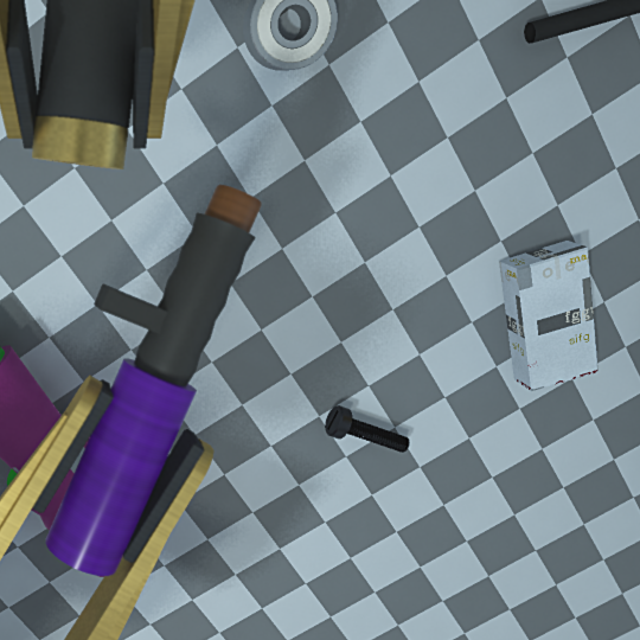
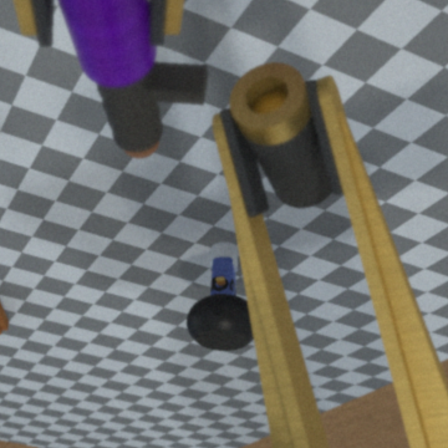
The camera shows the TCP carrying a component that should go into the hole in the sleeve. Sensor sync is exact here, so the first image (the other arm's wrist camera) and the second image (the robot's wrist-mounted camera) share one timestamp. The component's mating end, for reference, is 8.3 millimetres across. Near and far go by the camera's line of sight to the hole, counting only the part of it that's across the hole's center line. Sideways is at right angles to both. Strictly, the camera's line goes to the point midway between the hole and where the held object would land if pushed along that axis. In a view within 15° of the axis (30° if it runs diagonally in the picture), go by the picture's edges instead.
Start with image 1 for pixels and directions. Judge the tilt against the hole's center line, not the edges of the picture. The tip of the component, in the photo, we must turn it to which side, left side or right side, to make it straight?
left
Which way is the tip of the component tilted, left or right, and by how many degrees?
Right, 16 degrees
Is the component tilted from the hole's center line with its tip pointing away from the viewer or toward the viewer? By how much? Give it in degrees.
6° away
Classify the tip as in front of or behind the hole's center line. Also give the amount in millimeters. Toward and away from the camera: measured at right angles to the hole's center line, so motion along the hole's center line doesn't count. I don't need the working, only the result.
3 mm in front
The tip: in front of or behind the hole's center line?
in front
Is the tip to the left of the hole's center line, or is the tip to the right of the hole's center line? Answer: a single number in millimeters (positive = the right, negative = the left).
28
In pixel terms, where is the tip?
[239, 194]
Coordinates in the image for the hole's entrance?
[77, 163]
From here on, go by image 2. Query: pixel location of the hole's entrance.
[266, 95]
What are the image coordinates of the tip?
[140, 142]
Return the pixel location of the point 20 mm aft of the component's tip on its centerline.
[128, 94]
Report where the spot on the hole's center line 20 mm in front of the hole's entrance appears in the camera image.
[239, 36]
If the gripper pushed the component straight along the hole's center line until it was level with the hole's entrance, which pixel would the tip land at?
[143, 146]
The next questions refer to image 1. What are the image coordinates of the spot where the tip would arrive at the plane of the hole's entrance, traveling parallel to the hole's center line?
[241, 183]
